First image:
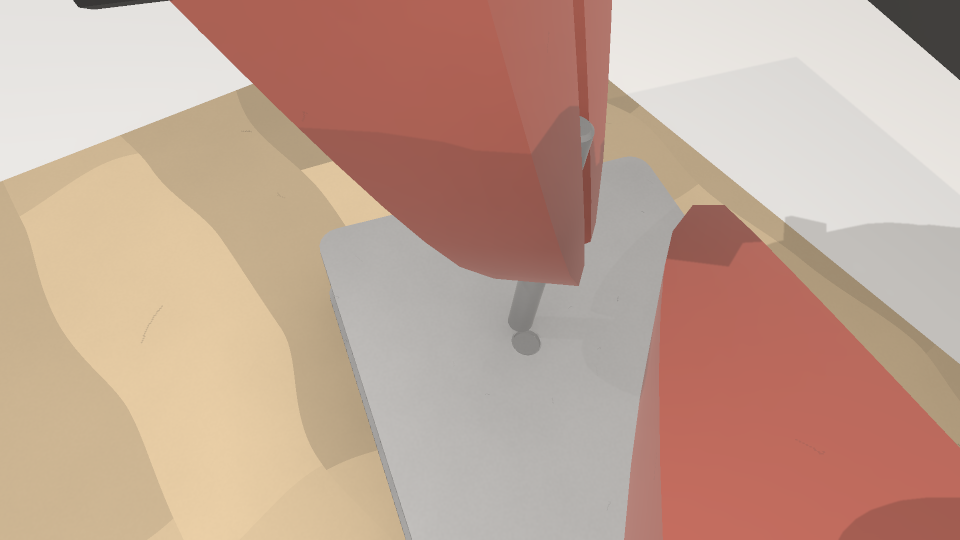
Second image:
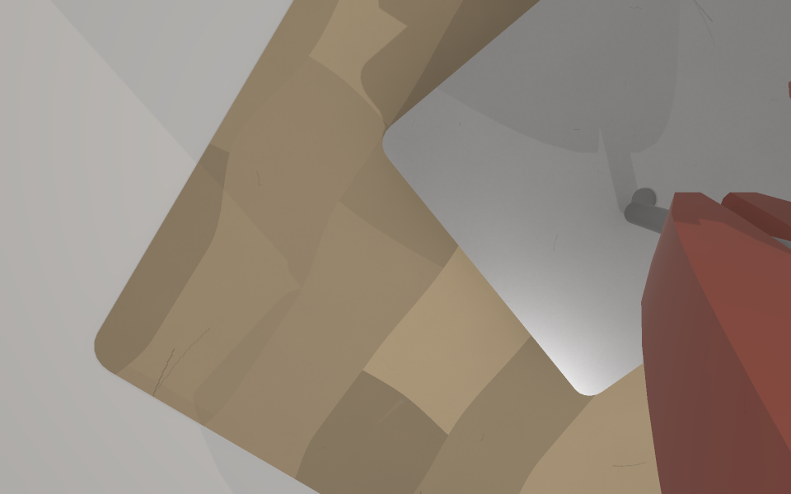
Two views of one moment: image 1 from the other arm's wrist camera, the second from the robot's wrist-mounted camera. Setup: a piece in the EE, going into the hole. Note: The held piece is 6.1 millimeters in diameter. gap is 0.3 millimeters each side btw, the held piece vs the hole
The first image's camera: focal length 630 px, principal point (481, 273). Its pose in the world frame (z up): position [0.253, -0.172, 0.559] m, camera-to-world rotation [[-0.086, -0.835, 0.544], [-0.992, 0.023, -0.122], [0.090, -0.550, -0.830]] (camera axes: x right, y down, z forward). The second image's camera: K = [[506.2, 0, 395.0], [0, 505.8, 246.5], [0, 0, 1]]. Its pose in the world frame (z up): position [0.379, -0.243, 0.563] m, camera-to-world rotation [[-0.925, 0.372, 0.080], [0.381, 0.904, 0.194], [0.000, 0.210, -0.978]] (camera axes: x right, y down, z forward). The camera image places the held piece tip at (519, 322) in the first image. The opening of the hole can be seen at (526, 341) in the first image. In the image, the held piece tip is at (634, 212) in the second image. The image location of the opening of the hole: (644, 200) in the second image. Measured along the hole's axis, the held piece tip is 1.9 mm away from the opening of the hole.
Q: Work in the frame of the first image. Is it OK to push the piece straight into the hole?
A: No. Shift the piece 2.9 mm right and 3.5 mm toward the camera. Then push it straight in.
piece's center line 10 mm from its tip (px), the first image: (526, 301)
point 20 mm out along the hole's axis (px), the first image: (540, 299)
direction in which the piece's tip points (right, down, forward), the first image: [-0.09, 0.55, 0.83]
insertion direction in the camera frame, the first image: [-0.09, 0.55, 0.83]
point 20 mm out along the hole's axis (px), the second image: (685, 210)
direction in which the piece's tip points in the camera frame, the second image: [0.00, -0.21, 0.98]
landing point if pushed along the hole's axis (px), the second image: (631, 211)
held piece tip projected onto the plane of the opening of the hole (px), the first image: (518, 326)
